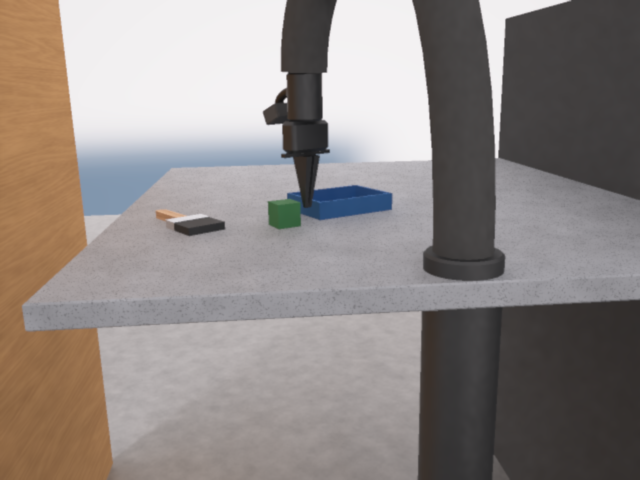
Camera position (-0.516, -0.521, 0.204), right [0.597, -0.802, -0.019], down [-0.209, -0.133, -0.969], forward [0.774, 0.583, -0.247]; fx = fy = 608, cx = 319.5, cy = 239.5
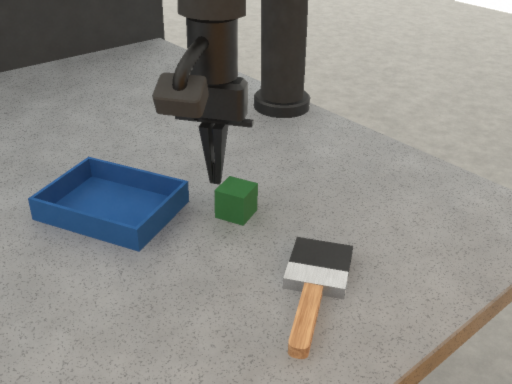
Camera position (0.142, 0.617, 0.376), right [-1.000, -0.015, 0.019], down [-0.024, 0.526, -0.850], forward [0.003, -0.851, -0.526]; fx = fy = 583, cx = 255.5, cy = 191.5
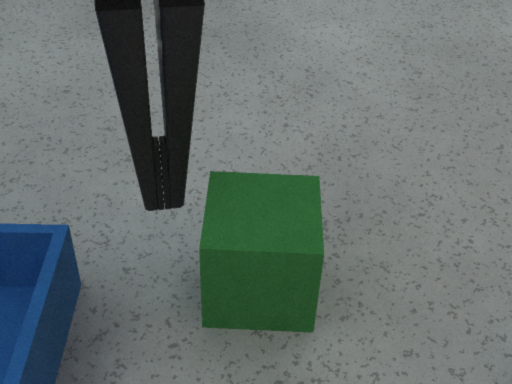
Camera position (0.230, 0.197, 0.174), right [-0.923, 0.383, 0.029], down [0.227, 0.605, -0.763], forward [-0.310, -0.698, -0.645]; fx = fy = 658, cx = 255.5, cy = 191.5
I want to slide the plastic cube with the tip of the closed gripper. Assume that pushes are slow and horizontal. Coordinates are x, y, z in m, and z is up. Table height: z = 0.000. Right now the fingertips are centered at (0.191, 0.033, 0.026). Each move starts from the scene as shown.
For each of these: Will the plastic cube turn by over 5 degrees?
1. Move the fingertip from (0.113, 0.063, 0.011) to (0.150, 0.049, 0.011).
Yes.
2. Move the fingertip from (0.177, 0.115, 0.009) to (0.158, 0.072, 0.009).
Yes.
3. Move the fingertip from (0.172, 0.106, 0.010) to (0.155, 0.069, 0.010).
Yes.
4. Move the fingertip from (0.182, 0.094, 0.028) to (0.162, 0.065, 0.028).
Yes.
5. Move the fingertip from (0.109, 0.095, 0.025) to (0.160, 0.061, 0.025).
No.
